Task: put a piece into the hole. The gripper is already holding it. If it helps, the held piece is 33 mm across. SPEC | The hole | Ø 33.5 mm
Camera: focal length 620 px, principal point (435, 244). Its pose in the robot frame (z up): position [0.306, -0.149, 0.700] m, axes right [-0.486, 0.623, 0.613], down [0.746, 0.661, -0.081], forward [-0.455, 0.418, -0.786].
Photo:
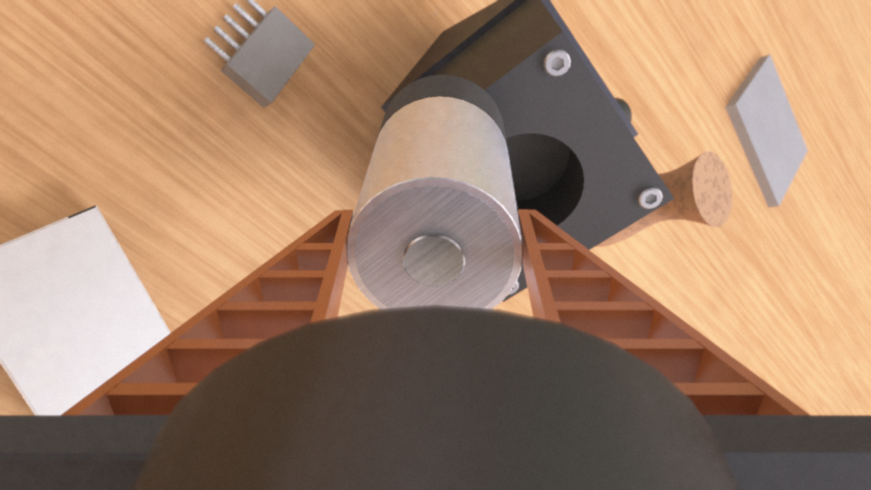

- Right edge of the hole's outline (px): (584, 177)
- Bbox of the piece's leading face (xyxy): [382, 74, 504, 189]
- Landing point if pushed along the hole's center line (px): (442, 128)
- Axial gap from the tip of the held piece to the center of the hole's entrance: 5 mm
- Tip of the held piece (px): (442, 135)
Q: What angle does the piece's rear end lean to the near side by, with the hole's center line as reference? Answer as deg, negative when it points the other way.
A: +1
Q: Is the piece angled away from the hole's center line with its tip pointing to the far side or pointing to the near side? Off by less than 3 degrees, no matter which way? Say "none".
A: none
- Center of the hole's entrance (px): (526, 187)
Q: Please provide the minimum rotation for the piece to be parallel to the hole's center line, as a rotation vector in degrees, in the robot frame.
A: [-1, -1, 1]
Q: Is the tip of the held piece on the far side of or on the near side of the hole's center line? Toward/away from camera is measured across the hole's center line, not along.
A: Near side
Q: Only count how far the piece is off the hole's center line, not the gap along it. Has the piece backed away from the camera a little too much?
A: No
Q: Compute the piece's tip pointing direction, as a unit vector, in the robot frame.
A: [-0.80, 0.03, -0.60]
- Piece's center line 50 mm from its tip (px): (436, 228)
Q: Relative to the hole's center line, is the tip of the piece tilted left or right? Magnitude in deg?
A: Right, 2 degrees
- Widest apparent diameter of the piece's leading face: 122 px
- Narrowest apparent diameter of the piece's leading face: 115 px
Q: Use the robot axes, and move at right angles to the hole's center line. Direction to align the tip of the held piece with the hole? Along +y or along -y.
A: +y
